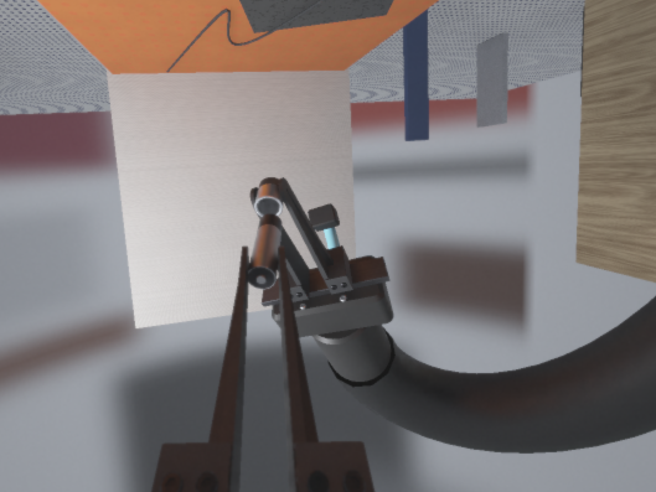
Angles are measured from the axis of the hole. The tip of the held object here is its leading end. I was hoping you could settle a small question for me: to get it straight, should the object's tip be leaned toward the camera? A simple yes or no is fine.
Yes
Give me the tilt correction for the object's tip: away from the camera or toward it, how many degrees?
Toward the camera, 9°
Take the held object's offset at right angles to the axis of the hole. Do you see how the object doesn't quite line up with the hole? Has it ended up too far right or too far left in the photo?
It's ended up too far right.
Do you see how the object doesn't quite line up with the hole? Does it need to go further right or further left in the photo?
It needs to go further left.
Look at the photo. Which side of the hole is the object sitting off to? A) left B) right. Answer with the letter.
B
